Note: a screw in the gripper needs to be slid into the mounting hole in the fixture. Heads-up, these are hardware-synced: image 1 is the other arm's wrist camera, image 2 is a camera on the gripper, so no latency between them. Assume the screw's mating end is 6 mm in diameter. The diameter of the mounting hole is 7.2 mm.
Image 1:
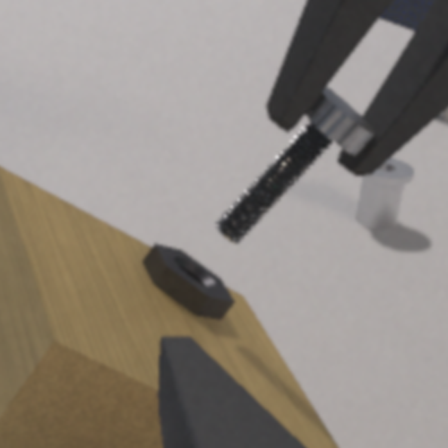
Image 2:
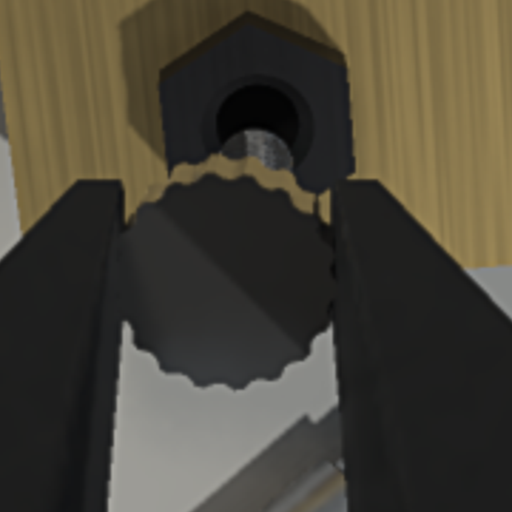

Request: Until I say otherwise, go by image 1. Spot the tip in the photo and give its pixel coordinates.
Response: (226, 233)
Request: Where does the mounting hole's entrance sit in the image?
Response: (195, 272)
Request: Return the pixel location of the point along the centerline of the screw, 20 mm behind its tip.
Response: (301, 153)
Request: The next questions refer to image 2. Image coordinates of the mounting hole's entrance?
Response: (257, 129)
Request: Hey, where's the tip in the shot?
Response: (255, 164)
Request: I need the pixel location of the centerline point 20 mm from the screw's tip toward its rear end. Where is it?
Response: (236, 234)
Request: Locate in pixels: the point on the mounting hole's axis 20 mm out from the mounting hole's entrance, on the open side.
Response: (261, 214)
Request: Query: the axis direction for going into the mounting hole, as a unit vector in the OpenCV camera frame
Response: [0.00, -0.28, 0.96]
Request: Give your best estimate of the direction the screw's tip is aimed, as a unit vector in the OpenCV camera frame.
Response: [0.08, -0.19, 0.98]
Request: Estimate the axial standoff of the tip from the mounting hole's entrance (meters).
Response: 0.0094
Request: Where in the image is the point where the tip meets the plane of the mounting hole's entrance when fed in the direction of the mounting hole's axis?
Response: (253, 127)
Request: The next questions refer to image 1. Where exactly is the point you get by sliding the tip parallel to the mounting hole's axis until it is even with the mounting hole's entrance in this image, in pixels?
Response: (196, 273)
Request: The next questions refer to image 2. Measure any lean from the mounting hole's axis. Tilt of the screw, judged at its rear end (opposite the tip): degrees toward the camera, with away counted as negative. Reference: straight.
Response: 5.7°
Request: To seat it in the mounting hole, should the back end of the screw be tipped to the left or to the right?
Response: right
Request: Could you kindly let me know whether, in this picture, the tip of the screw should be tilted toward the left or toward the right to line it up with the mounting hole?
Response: The tip should be tilted toward the left.
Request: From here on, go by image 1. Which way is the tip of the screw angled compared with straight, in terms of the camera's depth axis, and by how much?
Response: Away from the camera, 3.1°
